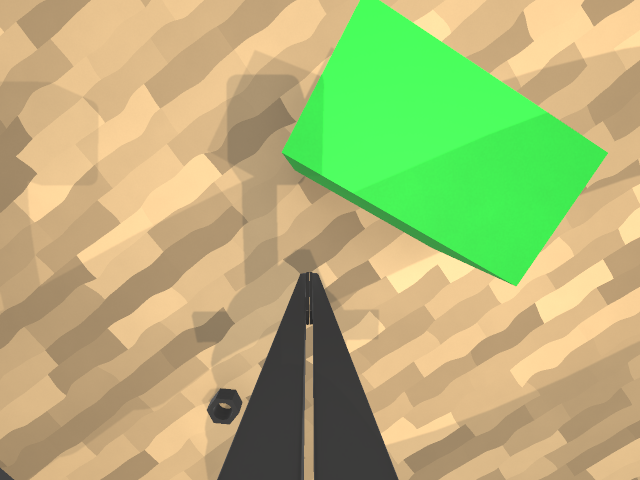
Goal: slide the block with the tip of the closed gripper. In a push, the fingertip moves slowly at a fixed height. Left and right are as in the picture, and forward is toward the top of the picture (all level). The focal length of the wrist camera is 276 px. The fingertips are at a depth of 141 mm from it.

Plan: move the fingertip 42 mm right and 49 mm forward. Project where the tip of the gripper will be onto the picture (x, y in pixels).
(394, 180)

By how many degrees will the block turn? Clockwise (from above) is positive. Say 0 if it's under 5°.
0
